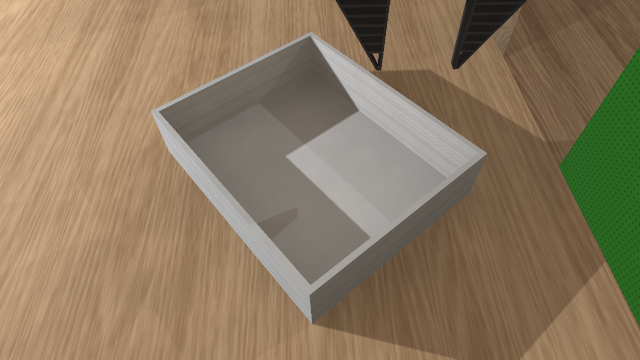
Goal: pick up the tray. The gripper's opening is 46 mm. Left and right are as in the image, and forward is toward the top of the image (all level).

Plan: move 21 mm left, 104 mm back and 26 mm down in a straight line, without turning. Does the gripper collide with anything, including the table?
No
